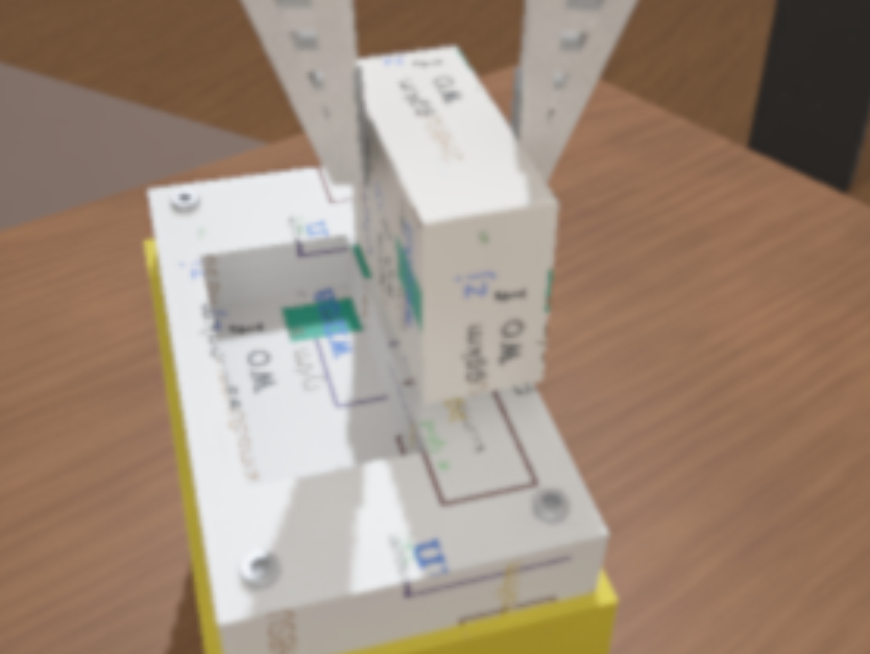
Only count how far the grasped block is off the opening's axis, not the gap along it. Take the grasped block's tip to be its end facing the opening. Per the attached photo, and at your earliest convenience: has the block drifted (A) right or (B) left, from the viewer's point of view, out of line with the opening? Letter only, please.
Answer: A

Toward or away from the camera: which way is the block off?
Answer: Away from the camera

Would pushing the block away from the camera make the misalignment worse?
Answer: Yes

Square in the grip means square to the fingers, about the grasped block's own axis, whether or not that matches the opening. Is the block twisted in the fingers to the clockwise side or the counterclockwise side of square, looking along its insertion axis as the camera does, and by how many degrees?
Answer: the counterclockwise side, 17 degrees

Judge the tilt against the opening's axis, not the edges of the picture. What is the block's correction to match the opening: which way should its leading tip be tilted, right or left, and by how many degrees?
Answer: Left, 2 degrees

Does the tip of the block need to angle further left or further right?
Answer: Further left

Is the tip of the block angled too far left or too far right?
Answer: Too far right
